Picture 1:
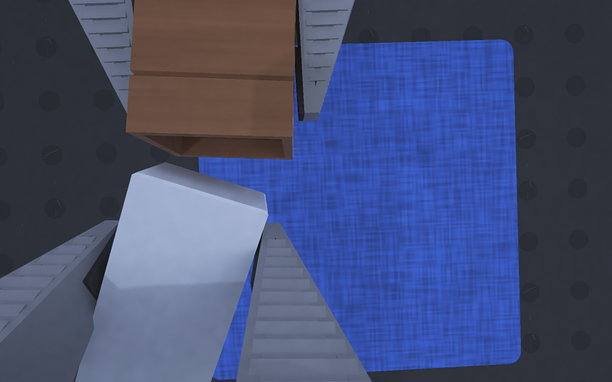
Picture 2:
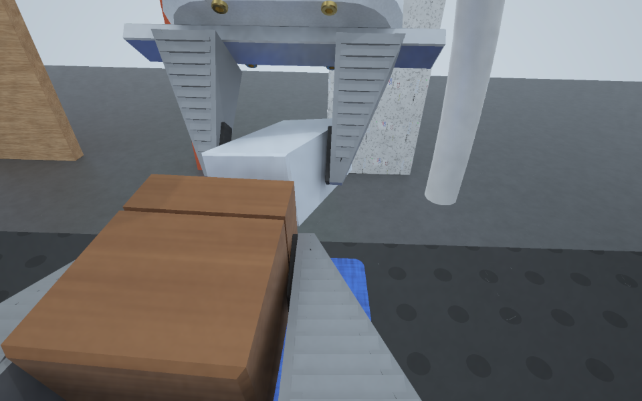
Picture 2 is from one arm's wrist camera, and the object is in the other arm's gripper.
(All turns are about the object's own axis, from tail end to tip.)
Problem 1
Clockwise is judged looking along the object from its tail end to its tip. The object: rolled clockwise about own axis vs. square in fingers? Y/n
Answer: Yes

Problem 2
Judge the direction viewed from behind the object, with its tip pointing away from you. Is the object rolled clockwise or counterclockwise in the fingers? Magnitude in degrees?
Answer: Clockwise, 7.7°

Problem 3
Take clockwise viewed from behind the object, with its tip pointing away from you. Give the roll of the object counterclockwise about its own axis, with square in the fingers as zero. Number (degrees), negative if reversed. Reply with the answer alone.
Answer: -7.7

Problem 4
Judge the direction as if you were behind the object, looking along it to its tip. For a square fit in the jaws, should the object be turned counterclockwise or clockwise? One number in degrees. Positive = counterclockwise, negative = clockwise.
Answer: +7.7
